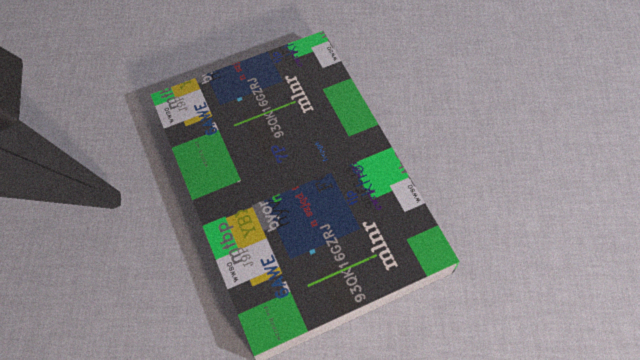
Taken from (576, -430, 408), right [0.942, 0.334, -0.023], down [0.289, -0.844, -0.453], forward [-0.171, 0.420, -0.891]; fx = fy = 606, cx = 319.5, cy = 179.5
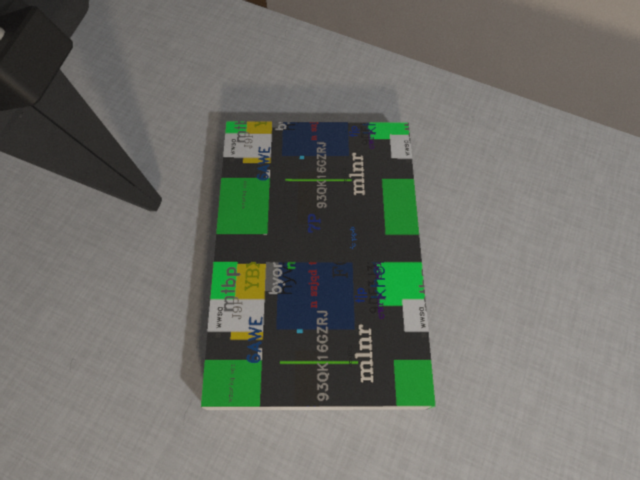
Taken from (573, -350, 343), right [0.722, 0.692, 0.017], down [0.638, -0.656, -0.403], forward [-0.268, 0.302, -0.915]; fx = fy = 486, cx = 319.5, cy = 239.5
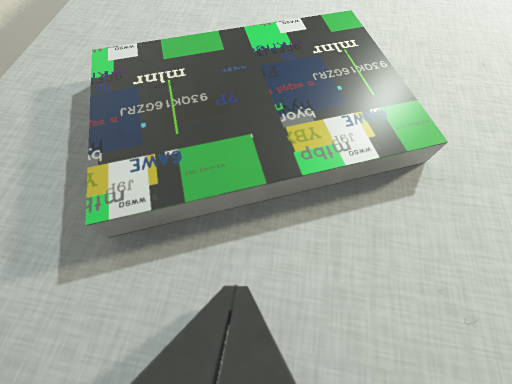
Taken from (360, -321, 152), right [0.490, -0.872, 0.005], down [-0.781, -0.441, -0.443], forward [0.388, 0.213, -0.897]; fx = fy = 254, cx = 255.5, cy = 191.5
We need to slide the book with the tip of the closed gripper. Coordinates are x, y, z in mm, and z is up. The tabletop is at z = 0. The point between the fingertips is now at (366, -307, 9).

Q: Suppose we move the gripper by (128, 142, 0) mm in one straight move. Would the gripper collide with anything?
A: Yes

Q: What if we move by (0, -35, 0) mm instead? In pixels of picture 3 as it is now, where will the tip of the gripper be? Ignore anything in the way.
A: (296, 327)
